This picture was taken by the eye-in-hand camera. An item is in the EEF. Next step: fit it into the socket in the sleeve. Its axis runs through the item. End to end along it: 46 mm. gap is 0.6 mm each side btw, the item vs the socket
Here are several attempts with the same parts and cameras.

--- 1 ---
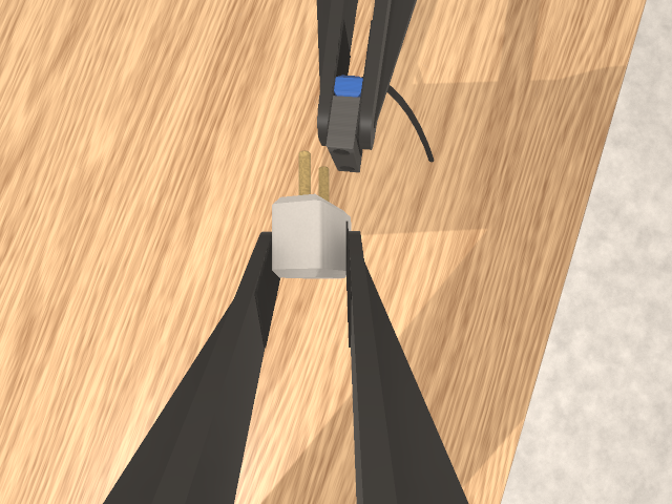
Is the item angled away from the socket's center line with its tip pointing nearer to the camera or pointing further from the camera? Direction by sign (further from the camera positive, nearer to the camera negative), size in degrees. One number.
2
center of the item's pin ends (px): (314, 160)
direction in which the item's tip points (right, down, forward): [-0.01, -1.00, 0.09]

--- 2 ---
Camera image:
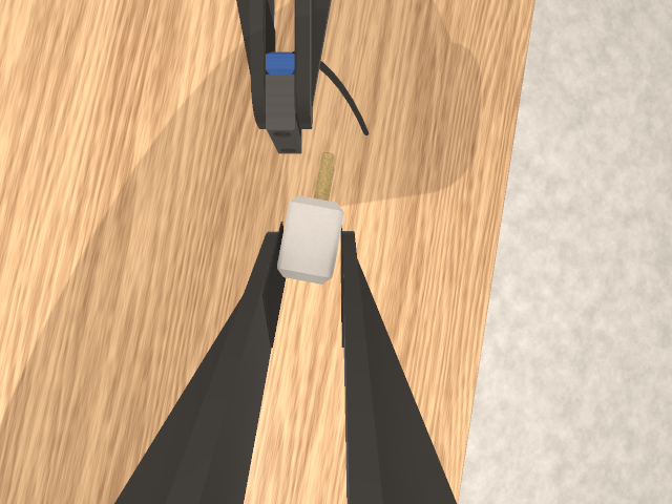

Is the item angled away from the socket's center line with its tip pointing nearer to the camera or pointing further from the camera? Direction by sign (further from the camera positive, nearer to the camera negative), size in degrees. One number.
-1
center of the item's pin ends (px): (329, 160)
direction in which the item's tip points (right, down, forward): [0.19, -0.98, 0.01]

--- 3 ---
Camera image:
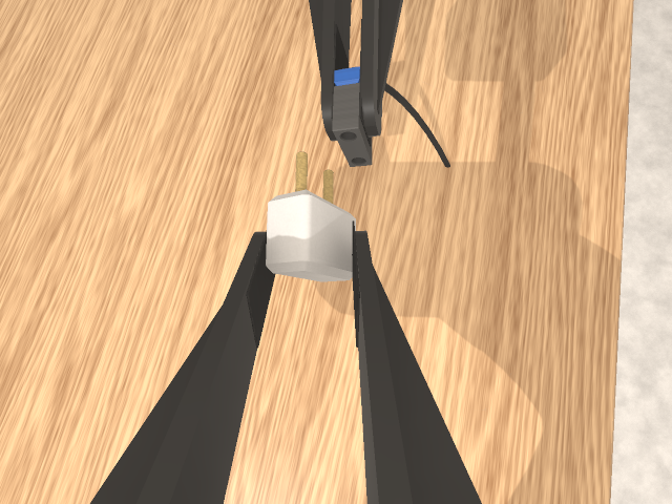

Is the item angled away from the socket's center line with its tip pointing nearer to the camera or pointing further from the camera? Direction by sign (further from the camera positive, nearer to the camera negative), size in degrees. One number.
-3
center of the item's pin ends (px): (316, 162)
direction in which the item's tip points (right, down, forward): [0.01, -0.98, 0.19]
